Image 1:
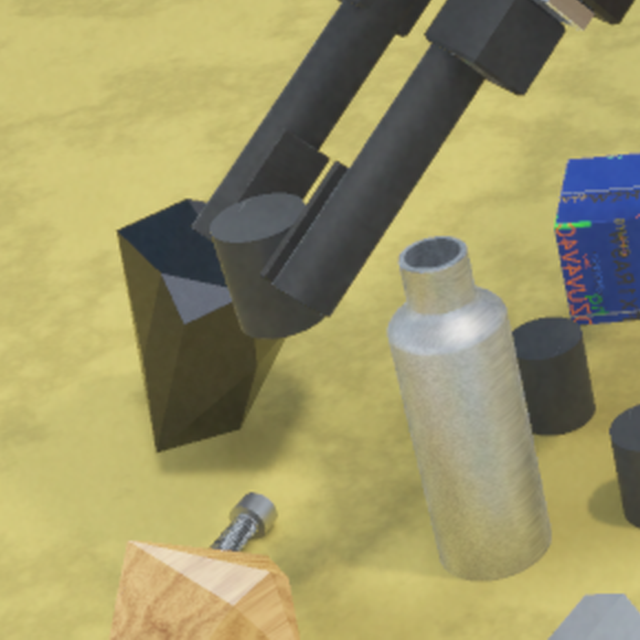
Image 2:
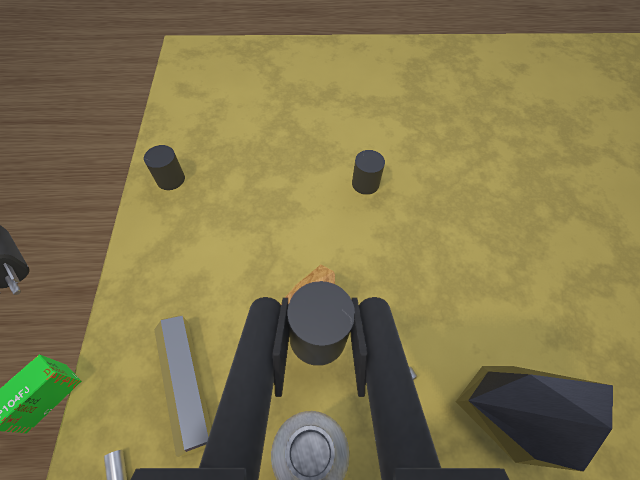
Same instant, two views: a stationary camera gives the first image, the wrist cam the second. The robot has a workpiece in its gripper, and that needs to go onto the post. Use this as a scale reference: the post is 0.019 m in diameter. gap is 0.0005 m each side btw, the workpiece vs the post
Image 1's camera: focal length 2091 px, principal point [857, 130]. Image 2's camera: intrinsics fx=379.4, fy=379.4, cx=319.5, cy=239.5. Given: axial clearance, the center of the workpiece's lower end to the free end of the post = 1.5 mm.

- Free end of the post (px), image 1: [432, 253]
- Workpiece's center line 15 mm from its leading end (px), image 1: [272, 265]
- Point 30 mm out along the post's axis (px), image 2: [310, 451]
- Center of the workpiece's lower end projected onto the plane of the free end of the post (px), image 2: [317, 337]
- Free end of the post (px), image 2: [310, 452]
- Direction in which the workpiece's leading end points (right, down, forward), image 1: [0.13, 0.88, 0.47]
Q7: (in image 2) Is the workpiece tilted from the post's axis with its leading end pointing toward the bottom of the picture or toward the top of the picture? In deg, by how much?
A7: Down, 1 deg
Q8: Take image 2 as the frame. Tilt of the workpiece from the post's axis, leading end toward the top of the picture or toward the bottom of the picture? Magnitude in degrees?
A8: Down, 1 deg
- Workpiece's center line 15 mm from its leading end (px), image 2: [319, 325]
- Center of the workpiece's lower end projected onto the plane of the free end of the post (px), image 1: [288, 318]
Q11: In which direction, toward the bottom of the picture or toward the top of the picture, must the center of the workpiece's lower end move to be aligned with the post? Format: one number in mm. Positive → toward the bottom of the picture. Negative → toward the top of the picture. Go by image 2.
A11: 43.3
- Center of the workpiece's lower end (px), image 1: [287, 313]
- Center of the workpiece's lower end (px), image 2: [317, 336]
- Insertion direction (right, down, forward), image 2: [-0.02, 0.50, 0.87]
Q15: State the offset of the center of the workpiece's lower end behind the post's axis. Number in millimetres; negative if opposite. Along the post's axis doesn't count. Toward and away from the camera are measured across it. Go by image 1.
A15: -15.9
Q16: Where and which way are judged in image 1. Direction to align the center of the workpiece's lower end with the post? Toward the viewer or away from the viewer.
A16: Away
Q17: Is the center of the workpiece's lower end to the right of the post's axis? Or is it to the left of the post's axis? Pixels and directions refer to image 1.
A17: Left
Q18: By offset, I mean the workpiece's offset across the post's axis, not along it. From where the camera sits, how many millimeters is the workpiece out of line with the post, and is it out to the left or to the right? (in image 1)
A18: 40.4 mm, to the left
